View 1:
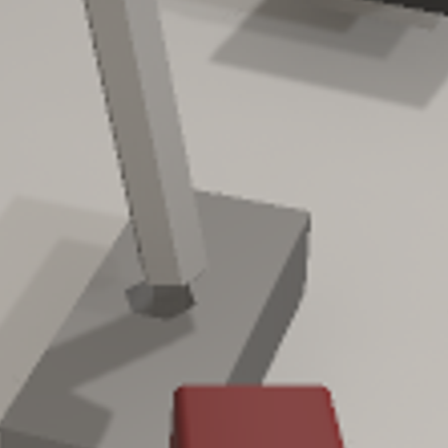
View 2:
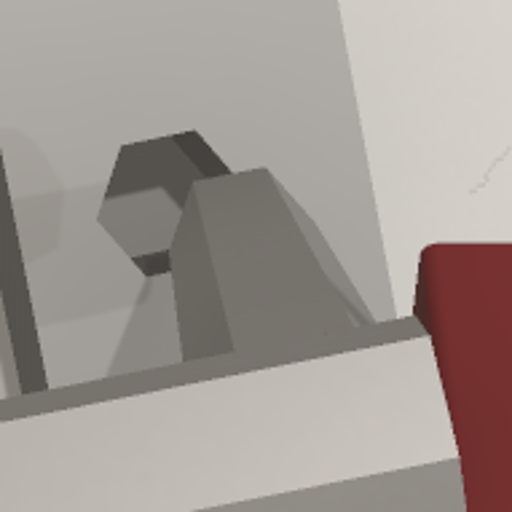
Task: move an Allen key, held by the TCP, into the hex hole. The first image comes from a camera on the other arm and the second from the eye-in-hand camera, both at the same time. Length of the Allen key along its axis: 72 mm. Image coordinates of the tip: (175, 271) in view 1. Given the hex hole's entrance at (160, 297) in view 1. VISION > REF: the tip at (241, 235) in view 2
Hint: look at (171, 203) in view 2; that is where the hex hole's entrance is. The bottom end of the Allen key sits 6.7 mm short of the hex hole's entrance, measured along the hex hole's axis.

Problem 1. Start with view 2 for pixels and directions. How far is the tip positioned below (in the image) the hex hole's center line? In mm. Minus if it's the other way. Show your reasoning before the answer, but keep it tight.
Tip at (241, 235), hex hole at (171, 203)
Gap along the axis ≈ 6.7 mm
Pushed straight in, it lands at (217, 228)
Its miss has a component of 25.3 px toward the bottom of the picture
Scale that way ≈ 14.57 px/mm
Offset = 25.3 / 14.57 = 1.7 mm
Answer: 1.7
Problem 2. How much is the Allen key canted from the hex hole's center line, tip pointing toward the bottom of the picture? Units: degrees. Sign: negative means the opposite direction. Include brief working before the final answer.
Tip at (241, 235)
50 mm back along its center line: (291, 375)
If it were straight, that would be at (504, 322)
The difference has a component of 50.1 px toward the bottom of the picture
At about 21.56 px/mm, that's 50.1 / 21.56 = 2.3 mm
Its back end leans asin(2.3 / 50) = 3° that way, so its tip points toward the top of the picture
Answer: -3
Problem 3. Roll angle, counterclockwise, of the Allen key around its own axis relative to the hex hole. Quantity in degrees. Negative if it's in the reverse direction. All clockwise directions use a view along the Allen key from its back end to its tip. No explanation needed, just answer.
1
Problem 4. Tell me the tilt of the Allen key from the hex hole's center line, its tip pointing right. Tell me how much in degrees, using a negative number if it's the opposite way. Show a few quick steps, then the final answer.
Tip at (241, 235)
50 mm back along its center line: (291, 375)
If it were straight, that would be at (504, 322)
The difference has a component of 205.4 px left
At about 20.78 px/mm, that's 205.4 / 20.78 = 9.9 mm
Its back end leans asin(9.9 / 50) = 11° that way, so its tip points right
Answer: 11
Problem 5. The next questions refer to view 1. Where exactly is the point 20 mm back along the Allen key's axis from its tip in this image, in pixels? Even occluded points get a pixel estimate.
(149, 142)
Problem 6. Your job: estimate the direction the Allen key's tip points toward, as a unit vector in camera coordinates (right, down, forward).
[0.22, 0.83, 0.52]
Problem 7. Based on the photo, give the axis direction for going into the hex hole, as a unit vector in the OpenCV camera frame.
[0.03, 0.80, 0.59]
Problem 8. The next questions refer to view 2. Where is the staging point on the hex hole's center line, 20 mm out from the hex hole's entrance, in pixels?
(242, 225)
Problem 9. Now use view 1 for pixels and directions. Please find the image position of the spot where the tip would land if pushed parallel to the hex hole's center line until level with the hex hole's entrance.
(174, 311)
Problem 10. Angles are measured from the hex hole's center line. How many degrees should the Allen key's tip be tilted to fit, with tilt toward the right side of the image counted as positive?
-11°
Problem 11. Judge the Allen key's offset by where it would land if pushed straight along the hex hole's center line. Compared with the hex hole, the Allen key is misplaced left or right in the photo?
Right
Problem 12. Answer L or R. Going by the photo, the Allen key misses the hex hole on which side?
R
